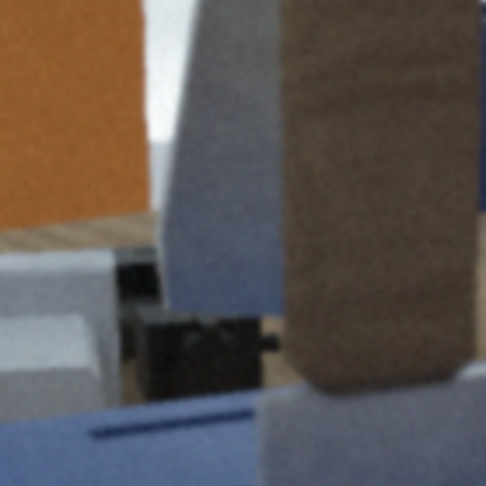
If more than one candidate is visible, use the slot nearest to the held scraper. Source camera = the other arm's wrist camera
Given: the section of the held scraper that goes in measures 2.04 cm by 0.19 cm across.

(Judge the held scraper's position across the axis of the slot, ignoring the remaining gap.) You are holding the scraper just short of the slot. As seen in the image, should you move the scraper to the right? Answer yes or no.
No
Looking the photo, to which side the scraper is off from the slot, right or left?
Right
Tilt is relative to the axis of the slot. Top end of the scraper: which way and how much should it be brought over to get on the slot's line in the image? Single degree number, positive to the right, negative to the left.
-10.9°
